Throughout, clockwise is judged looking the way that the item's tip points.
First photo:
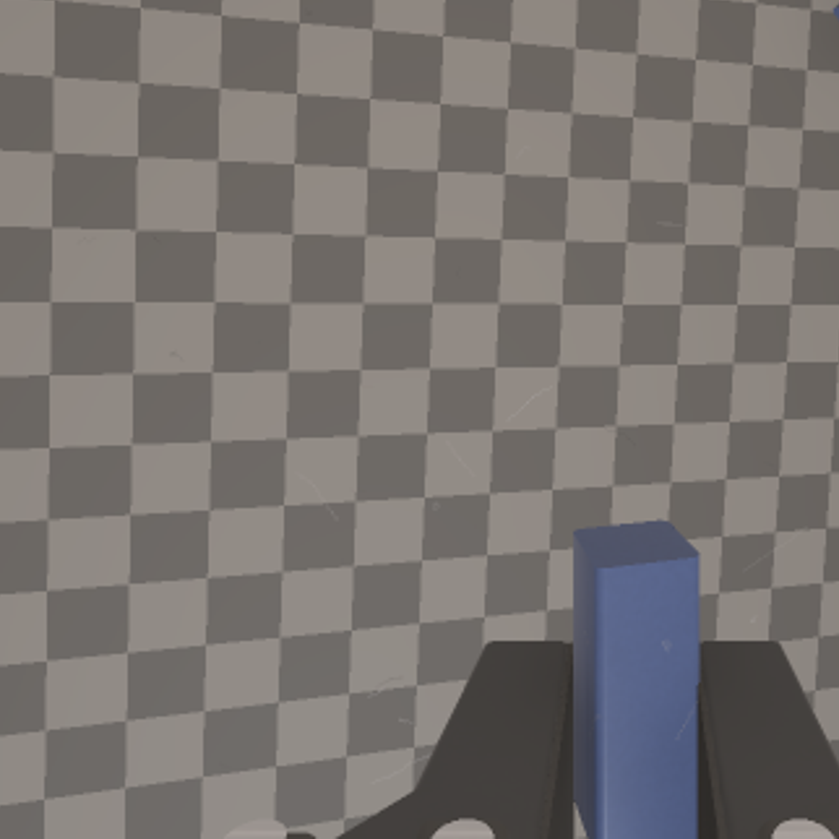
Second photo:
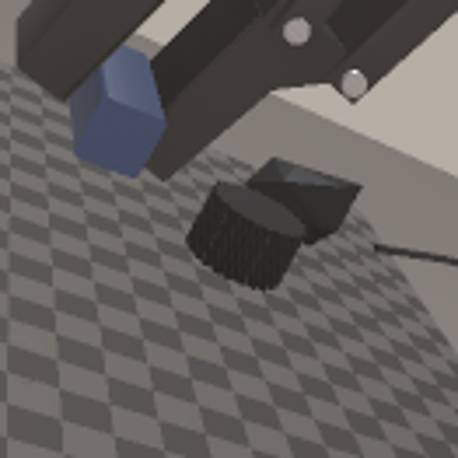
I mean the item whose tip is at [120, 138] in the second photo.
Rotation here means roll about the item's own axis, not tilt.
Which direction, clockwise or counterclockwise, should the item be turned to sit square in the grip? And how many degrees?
counterclockwise, 17 degrees
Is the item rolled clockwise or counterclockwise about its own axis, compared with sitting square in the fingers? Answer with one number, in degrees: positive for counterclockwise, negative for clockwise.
-17
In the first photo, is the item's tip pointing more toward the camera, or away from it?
toward
